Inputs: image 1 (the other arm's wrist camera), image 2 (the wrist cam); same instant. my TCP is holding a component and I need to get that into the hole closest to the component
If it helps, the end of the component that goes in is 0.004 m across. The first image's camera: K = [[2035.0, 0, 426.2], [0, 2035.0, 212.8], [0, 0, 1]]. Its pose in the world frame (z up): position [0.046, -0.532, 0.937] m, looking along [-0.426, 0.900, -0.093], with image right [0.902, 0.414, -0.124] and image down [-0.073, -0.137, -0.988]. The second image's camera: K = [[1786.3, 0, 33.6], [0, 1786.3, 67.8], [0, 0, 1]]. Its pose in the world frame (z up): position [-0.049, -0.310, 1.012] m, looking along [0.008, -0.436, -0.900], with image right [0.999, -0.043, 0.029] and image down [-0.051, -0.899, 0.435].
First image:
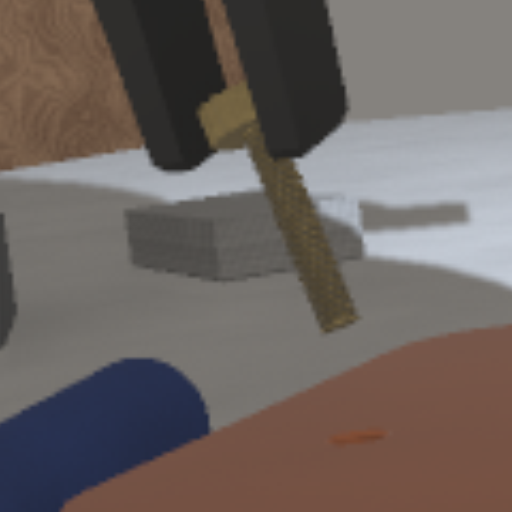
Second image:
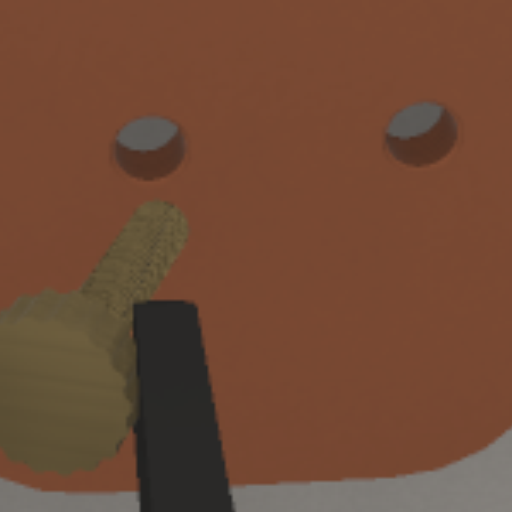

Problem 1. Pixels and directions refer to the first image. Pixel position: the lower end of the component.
(341, 326)
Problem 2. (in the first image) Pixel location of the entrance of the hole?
(357, 437)
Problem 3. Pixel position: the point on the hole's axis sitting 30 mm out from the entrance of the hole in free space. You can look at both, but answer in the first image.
(315, 109)
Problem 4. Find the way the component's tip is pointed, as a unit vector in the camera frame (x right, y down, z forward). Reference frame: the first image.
[0.38, 0.91, -0.17]
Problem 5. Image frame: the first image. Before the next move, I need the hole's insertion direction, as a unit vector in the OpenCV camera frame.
[0.12, 0.99, 0.09]
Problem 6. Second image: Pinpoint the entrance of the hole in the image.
(150, 151)
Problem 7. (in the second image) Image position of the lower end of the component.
(160, 226)
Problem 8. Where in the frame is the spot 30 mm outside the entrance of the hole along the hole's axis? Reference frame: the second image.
(197, 409)
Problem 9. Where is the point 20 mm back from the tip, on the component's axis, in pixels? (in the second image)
(65, 369)
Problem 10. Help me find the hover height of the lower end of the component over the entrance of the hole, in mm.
10.3 mm
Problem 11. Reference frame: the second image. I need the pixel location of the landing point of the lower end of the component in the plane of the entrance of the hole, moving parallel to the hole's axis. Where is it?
(147, 151)
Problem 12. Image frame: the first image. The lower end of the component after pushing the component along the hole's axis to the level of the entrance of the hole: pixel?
(355, 437)
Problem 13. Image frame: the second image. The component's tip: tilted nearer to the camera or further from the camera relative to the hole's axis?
Further
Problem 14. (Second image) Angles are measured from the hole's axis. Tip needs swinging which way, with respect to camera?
Toward the camera.
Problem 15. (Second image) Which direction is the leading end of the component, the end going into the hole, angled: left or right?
right
